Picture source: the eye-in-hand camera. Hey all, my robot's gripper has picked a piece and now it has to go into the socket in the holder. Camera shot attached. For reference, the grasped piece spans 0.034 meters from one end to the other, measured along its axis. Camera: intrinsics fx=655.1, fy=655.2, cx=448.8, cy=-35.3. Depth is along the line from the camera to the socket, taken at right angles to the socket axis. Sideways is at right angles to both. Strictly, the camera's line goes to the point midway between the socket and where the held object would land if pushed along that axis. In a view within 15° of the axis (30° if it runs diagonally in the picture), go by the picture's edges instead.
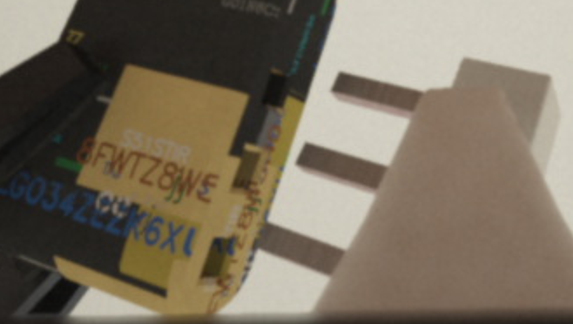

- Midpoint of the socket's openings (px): [249, 170]
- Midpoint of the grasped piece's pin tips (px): [304, 156]
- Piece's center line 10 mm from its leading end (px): [361, 174]
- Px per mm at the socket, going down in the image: 7.5
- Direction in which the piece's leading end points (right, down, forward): [-0.91, -0.14, 0.39]
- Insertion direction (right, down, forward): [-0.94, -0.14, 0.32]
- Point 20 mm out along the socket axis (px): [375, 206]
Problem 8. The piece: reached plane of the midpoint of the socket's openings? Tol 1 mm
No
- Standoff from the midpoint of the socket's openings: 5 mm
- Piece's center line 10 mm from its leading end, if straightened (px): [364, 173]
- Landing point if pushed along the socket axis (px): [275, 148]
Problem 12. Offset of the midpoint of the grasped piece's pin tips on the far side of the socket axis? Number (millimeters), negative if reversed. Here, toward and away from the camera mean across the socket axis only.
5
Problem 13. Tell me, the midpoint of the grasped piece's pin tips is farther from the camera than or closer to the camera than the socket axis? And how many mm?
5 mm farther
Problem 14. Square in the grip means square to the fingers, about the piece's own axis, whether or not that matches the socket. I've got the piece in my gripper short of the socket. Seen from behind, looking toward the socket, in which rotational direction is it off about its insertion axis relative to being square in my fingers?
Counter-clockwise
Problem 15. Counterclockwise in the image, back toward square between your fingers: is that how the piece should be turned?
No
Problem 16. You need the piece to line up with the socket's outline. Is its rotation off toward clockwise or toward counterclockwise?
It's off toward clockwise.
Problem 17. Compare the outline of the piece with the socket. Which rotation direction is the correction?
Counterclockwise
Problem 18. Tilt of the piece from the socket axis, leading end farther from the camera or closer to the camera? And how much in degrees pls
4° farther
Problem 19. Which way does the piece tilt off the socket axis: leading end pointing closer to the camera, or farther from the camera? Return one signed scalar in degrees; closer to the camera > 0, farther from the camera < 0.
-4
